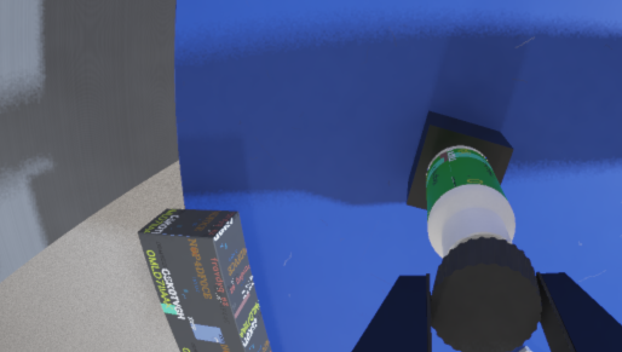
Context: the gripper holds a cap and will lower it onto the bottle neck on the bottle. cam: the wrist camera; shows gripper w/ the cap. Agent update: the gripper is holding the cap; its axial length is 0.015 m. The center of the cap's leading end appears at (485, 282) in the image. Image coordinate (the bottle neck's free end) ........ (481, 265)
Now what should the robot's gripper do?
Tilt the cap's tail end 7 degrees right and 7 degrees farther from the camera, pivoting on its leading end. Then push it straight on.
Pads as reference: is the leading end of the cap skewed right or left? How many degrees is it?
8 degrees right
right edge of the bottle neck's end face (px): (515, 256)
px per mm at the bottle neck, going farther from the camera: 2.9
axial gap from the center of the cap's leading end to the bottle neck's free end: 9.2 mm
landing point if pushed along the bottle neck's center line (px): (481, 263)
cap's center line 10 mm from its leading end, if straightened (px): (491, 305)
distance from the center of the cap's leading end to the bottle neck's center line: 0.5 mm
